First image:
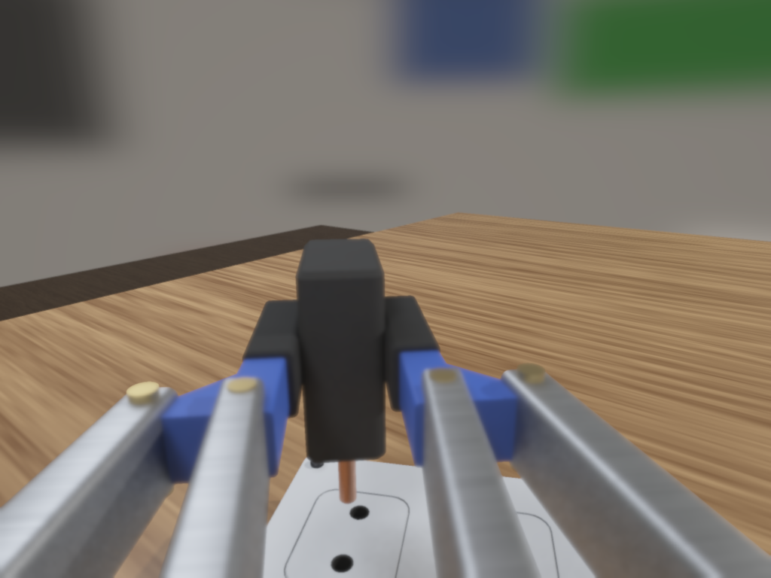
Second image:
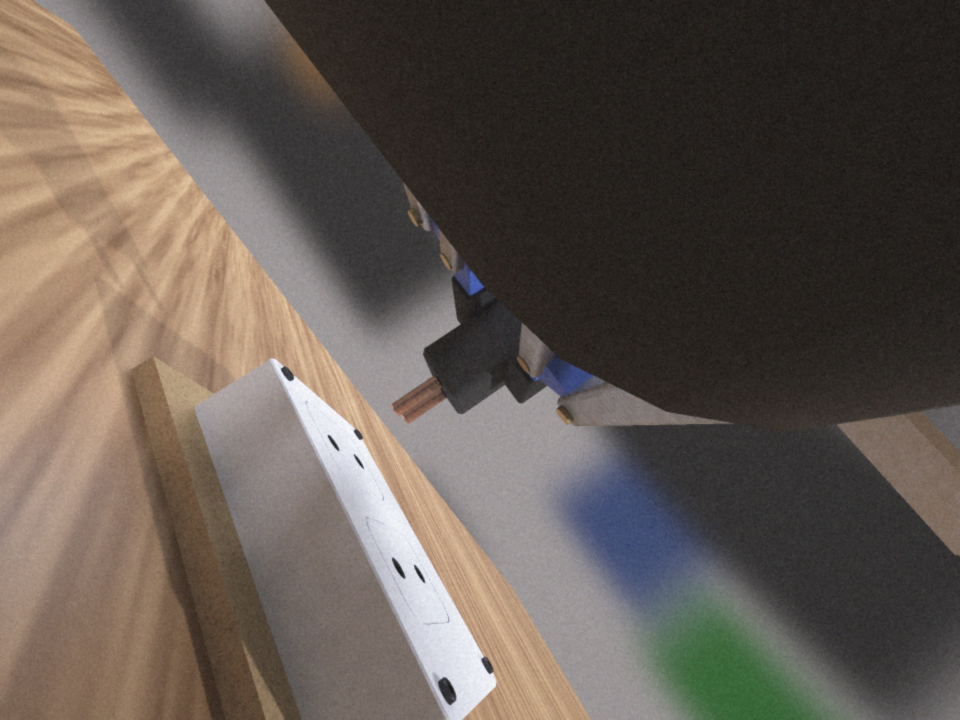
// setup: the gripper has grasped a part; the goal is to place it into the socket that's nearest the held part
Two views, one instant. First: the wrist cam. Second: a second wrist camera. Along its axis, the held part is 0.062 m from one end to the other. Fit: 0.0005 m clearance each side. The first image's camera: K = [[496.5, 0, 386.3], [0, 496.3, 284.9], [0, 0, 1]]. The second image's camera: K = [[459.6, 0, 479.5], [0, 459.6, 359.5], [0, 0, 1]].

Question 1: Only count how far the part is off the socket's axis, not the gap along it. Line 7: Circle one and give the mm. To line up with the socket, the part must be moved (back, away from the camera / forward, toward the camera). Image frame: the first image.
Forward, toward the camera, 1.0 mm
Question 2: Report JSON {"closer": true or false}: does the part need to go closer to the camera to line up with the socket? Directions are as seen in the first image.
{"closer": true}
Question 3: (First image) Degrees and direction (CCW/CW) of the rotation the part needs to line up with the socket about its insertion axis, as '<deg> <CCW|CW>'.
16.6 CW
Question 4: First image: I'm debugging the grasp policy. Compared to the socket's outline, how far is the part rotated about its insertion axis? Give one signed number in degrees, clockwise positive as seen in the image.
-16.6°
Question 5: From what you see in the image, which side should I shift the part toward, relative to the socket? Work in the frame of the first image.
The right
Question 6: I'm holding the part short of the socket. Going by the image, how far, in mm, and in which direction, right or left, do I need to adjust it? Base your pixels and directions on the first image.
0.6 mm, right
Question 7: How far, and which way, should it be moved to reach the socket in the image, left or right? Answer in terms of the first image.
0.6 mm right
